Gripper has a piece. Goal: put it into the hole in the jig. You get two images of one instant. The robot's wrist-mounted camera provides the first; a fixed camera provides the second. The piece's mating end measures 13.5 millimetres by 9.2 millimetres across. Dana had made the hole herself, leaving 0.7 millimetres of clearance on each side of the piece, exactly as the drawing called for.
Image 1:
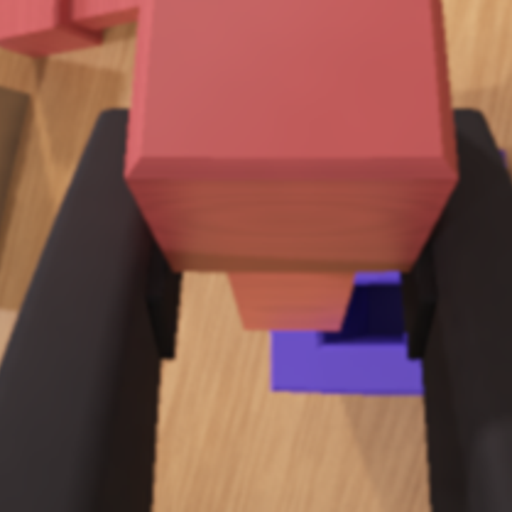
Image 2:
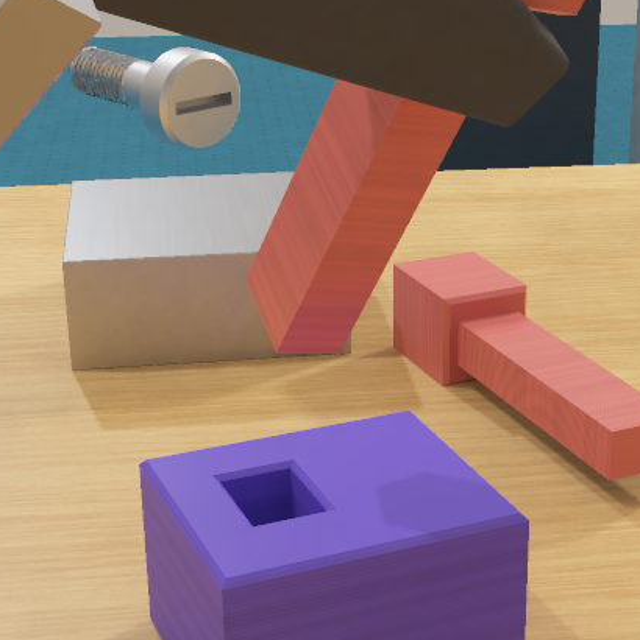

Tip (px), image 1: (291, 299)
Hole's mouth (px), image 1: (360, 314)
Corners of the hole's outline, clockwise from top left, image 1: (319, 284), (400, 282), (402, 345), (321, 345)
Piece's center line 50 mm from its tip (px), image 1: (291, 191)
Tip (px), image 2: (292, 316)
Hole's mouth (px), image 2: (272, 492)
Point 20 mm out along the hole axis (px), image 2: (268, 358)
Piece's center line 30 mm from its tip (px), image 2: (377, 143)
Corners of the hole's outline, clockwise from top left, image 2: (219, 476), (290, 462), (328, 507), (254, 523)
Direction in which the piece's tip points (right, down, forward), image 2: [-0.39, 0.68, 0.63]
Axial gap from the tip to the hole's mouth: 25 mm
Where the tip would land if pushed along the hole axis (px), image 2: (297, 486)
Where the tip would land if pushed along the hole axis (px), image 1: (359, 293)
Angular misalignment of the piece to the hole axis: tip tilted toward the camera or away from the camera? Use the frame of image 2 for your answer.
Away
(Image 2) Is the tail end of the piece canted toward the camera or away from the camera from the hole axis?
Toward
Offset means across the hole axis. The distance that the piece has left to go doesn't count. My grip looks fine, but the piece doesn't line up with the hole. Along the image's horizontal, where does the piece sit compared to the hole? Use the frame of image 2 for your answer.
To the right of it.
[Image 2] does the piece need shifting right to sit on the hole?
no
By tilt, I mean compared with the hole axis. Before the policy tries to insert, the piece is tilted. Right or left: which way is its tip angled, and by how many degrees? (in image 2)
Left, 21 degrees
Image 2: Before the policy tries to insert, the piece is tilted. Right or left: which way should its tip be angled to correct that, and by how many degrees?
Right, 21 degrees
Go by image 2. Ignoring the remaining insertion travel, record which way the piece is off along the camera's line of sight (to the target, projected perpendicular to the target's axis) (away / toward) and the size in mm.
Away, 1 mm
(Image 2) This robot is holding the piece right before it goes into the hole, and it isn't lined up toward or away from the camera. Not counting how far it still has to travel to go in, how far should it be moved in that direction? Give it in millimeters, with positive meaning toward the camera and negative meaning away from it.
+1 mm
